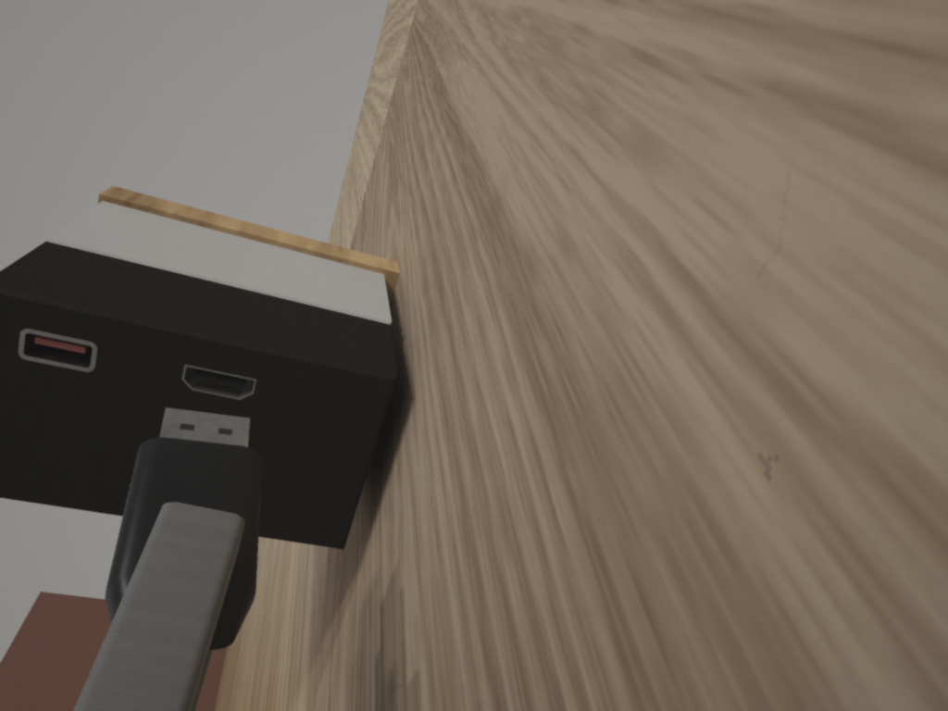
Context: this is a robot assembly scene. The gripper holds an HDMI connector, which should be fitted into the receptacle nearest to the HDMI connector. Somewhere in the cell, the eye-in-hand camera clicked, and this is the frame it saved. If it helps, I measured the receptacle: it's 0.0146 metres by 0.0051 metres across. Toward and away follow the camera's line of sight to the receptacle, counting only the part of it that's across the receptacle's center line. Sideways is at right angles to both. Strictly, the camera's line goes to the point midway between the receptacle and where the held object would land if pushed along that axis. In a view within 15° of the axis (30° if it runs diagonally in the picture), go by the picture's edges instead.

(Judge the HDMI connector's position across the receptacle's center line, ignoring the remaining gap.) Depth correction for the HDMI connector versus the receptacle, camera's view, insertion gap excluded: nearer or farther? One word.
farther

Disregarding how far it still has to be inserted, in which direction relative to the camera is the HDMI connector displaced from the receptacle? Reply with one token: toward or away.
toward

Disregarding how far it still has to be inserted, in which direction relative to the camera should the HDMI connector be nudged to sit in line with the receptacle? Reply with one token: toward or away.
away

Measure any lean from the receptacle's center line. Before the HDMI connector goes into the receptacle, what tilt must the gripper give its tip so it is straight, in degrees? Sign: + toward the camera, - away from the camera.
-14°

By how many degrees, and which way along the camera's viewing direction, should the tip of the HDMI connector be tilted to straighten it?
14° away from the camera

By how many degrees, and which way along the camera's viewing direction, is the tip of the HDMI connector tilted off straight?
14° toward the camera

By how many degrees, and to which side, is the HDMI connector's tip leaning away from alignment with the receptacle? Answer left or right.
8 degrees, left

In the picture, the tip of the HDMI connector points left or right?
left

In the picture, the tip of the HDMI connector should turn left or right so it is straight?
right
